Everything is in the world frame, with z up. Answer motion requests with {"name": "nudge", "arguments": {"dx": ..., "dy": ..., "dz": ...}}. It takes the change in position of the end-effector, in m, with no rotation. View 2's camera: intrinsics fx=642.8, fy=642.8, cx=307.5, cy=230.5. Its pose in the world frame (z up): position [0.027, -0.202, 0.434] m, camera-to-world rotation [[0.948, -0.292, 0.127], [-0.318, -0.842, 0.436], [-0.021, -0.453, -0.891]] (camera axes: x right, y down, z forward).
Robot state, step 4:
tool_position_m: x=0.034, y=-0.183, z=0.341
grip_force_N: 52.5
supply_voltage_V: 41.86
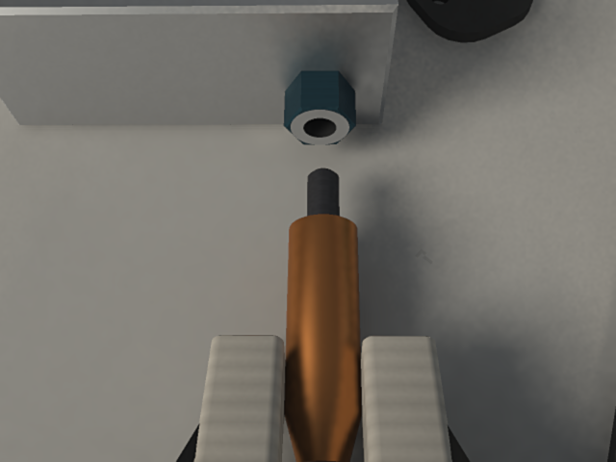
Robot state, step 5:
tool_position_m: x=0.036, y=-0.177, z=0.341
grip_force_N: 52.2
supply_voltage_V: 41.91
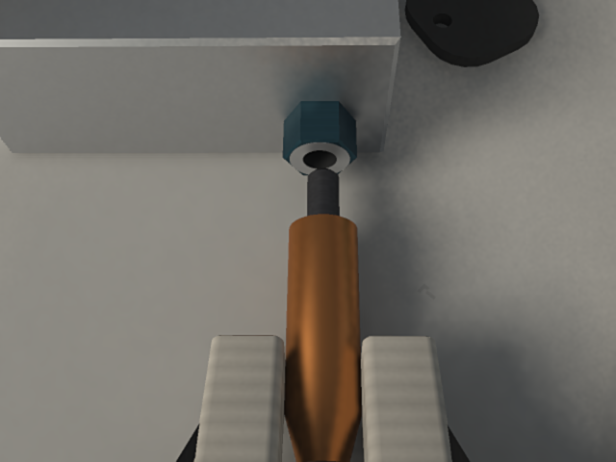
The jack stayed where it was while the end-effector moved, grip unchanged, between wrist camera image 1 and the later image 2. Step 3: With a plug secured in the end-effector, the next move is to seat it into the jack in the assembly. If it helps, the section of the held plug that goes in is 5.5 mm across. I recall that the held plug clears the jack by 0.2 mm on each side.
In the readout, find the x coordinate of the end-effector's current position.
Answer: 0.036

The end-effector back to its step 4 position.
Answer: {"name": "nudge", "arguments": {"dx": -0.002, "dy": -0.006, "dz": 0.000}}

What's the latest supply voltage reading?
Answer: 41.91 V
